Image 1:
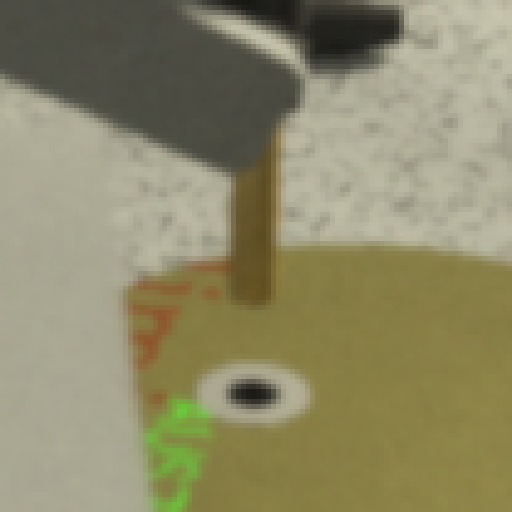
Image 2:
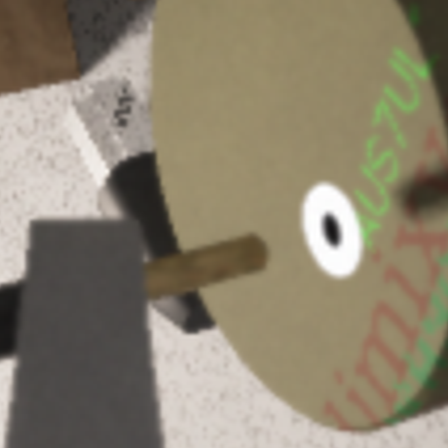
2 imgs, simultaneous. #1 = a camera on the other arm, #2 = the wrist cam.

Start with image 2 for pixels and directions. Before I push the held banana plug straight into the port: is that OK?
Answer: Yes. It's lined up and straight, so slide it straight in.
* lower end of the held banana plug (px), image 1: (252, 299)
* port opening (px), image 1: (252, 394)
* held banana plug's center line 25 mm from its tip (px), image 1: (259, 18)
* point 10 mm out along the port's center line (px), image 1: (255, 289)
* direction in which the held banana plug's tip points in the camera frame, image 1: [0.02, 0.86, 0.50]
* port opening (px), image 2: (332, 230)
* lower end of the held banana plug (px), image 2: (261, 250)
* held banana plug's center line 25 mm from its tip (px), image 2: (45, 310)
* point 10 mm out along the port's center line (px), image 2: (252, 251)
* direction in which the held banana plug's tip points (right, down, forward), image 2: [0.89, -0.24, 0.40]
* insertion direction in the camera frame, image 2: [0.89, -0.24, 0.40]
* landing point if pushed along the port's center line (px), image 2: (333, 231)
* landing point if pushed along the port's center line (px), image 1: (249, 394)
